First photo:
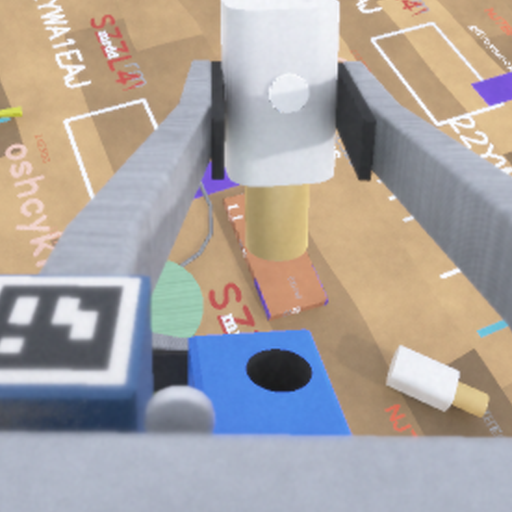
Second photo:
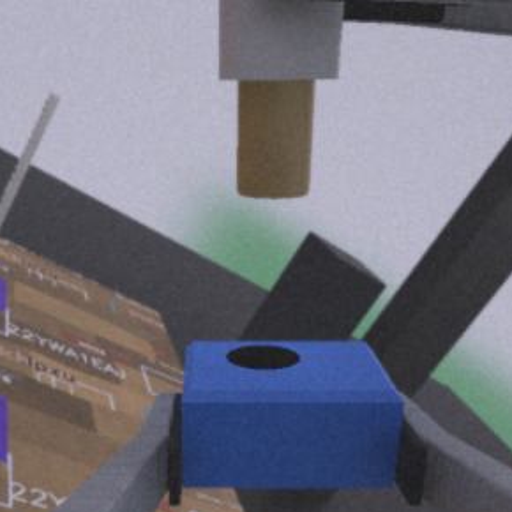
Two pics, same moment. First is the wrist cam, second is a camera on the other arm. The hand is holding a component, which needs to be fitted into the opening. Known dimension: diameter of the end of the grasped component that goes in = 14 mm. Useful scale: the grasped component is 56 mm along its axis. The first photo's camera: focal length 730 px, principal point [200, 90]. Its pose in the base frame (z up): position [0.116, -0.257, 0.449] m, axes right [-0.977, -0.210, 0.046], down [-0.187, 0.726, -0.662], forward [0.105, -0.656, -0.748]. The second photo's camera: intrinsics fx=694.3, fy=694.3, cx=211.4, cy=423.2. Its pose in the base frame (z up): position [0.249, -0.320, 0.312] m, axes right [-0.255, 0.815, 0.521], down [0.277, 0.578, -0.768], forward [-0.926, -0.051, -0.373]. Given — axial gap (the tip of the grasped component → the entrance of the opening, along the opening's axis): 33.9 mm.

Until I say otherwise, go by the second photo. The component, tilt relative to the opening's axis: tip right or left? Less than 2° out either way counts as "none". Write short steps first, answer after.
Tip at [273, 193]
30 mm back along its center line: [278, 12]
If it were straight, that would be at [279, 13]
The difference has a component of 1.1 px left
At about 5.79 px/mm, that's 1.1 / 5.79 = 0.2 mm
Its back end leans asin(0.2 / 30) = 0° that way
Answer: none
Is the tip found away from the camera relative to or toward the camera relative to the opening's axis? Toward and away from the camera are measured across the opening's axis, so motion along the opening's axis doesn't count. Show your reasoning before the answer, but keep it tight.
The second photo: tip at [273, 193], opening at [263, 356]
The first photo: tip at [276, 246], opening at [278, 369]
Let g be the gap along the axis, d the offset away from the second photo's camera, and s the offset to the right in the second photo
s ≈ 0.9 mm
In the second photo it looks 31.3 mm out along the axis: 0.94 g + 0.33 d = 31.3
In the first photo it looks -1.8 mm across the axis (right is positive): 0.99 d + 0.15 s = -1.8
Solving: g = 34.0 mm, d = -2.0 mm
Answer: Toward
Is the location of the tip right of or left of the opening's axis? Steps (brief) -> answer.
Tip at [273, 193], opening at [263, 356]
Gap along the axis ≈ 33.9 mm
Pushed straight in, it lands at [267, 360]
Its miss has a component of 4.1 px right
Scale that way ≈ 4.68 px/mm
Offset = 4.1 / 4.68 = 0.9 mm
Answer: Right
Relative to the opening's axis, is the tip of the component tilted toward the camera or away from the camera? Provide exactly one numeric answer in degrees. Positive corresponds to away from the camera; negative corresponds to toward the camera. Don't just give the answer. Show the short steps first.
If it were straight, the component would be seen about 83° from end-on
It's seen about 82° from end-on
Its back end leans 83 - 82 = 1° toward the camera, so its tip points away from the camera
Answer: 1
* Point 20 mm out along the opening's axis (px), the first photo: [282, 297]
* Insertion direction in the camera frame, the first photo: [-0.01, 0.96, 0.29]
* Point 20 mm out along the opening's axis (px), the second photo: [266, 263]
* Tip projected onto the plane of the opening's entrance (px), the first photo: [271, 372]
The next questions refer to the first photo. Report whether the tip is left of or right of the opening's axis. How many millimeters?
1.8 mm left
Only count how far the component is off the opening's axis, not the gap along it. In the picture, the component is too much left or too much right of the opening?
Too much left
